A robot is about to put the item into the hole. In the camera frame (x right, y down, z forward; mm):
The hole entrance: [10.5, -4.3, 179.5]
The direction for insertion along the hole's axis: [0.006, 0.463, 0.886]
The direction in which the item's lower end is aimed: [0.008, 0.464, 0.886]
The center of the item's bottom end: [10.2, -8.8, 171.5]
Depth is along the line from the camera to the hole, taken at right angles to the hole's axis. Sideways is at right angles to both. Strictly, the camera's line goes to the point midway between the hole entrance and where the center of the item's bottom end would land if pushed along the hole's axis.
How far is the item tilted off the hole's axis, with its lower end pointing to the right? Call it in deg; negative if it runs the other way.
0
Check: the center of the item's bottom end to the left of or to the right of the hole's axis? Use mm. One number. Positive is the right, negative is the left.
-0.2
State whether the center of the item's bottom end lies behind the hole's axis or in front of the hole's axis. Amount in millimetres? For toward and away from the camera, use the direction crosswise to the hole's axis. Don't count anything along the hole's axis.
0.2 mm behind
